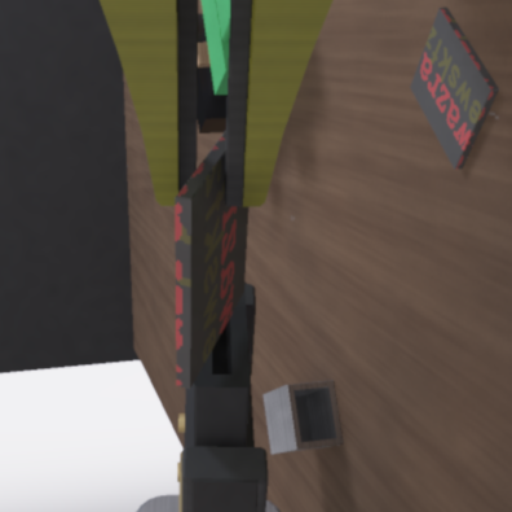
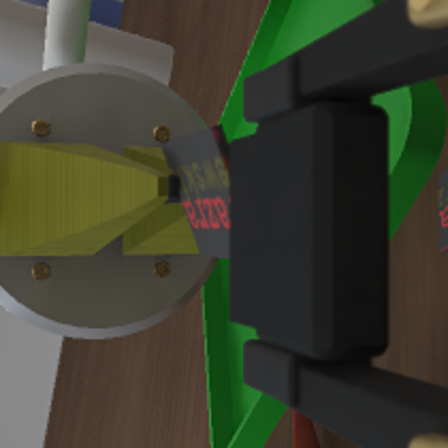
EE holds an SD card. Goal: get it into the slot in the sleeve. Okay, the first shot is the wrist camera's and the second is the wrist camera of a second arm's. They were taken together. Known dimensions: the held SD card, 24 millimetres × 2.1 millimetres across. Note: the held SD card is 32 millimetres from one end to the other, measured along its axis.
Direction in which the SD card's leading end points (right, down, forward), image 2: [0.41, 0.00, -0.91]
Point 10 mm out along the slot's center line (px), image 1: (222,270)
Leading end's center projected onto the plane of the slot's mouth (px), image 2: (244,192)
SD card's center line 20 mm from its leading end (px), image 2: (203,196)
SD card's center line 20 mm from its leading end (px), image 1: (215,228)
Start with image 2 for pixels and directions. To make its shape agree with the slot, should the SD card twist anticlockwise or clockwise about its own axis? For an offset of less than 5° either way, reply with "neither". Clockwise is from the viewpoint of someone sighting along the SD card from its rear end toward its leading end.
Anticlockwise
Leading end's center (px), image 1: (212,336)
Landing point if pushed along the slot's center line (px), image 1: (212,347)
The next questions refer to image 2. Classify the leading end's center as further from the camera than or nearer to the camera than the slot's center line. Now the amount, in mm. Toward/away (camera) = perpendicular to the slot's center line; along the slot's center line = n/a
Nearer, 1.0 mm
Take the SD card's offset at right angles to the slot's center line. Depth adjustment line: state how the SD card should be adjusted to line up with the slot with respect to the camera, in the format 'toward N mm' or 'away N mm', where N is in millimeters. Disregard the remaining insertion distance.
away 1.0 mm
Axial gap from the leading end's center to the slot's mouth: 2.3 mm
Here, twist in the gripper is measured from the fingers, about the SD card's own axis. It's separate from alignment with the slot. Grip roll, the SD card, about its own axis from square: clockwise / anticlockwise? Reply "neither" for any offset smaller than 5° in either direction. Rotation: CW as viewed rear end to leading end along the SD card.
Clockwise
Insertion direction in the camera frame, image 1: [0.00, 0.78, 0.62]
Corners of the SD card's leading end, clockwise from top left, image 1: (232,289), (244,292), (190,390), (176,386)
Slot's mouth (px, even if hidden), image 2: (252,231)
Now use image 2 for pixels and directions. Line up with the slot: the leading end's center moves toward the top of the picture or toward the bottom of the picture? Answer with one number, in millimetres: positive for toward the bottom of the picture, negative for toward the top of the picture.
+6.6
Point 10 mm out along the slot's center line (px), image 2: (232,231)
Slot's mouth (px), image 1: (220,320)
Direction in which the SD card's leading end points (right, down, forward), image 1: [0.00, 0.78, 0.62]
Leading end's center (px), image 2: (240,192)
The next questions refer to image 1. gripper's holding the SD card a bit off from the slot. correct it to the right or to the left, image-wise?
to the right
